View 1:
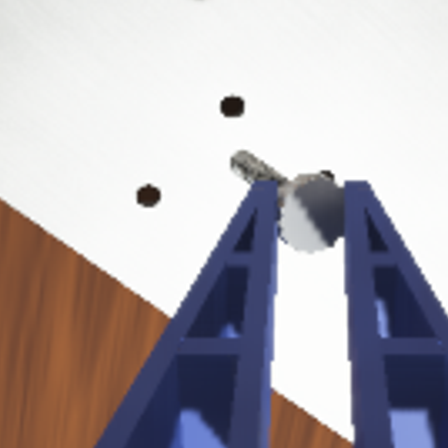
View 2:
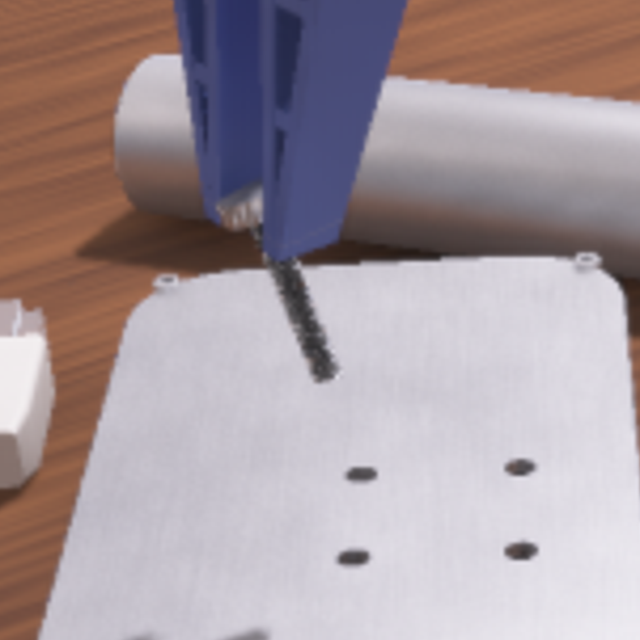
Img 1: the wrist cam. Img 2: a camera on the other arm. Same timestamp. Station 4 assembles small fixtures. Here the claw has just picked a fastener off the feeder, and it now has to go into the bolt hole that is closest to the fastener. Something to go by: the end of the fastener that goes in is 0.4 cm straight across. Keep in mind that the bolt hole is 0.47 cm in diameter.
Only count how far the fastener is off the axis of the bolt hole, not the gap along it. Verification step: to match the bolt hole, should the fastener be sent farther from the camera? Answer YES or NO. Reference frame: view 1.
YES

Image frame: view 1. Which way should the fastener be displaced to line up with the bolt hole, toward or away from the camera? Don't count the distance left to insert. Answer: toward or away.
away
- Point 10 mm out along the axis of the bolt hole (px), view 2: (347, 493)
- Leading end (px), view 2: (328, 378)
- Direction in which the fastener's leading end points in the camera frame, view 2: [0.36, 0.82, 0.44]
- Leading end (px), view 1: (240, 162)
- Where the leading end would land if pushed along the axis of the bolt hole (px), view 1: (228, 96)
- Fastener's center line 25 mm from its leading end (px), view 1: (314, 215)
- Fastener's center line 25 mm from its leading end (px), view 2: (253, 195)
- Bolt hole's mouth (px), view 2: (353, 557)

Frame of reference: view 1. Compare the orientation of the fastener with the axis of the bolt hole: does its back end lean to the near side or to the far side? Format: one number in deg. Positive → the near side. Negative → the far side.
5
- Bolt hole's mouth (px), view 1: (232, 106)

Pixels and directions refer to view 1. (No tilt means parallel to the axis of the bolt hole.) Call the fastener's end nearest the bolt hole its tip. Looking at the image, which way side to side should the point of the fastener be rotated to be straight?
Right

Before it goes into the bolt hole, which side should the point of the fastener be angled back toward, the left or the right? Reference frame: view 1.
It should be angled back toward the right.
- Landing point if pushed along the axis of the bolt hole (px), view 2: (345, 565)

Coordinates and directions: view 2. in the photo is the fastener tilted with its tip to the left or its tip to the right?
right

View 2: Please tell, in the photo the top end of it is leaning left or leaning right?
left
